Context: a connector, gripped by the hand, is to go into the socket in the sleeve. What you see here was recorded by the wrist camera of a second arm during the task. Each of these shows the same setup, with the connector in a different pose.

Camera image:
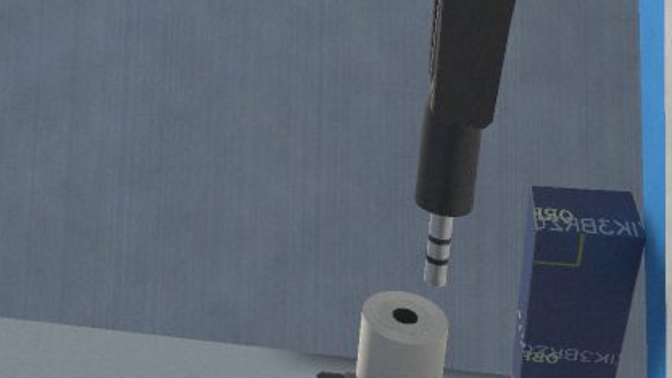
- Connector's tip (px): (434, 283)

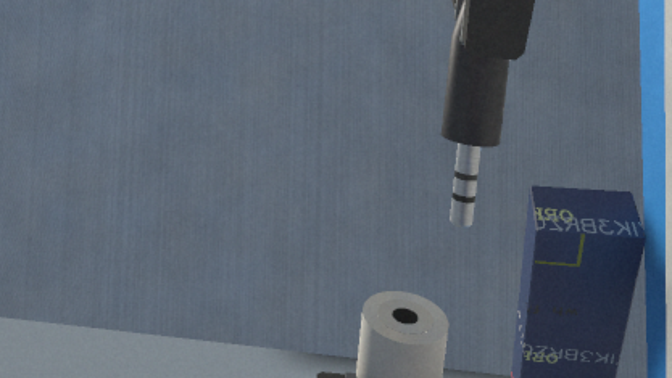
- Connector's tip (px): (460, 224)

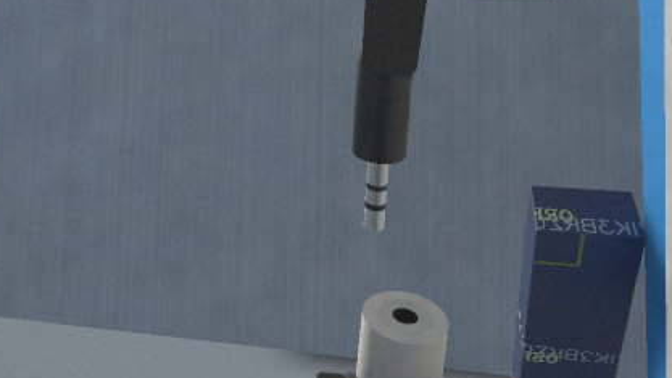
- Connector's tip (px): (373, 228)

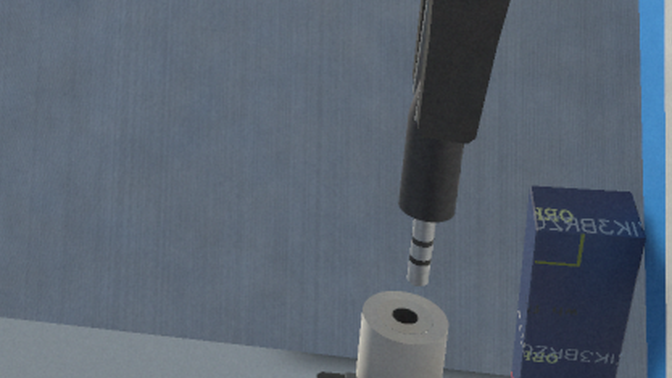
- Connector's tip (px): (417, 281)

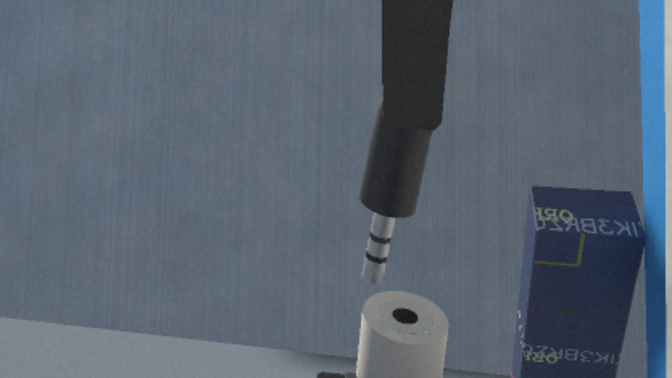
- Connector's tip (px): (371, 279)

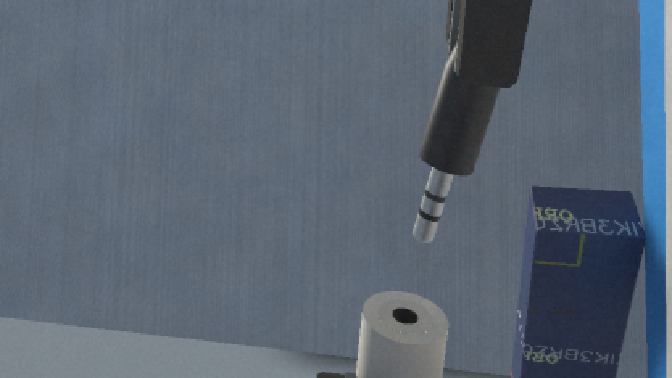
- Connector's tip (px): (422, 238)
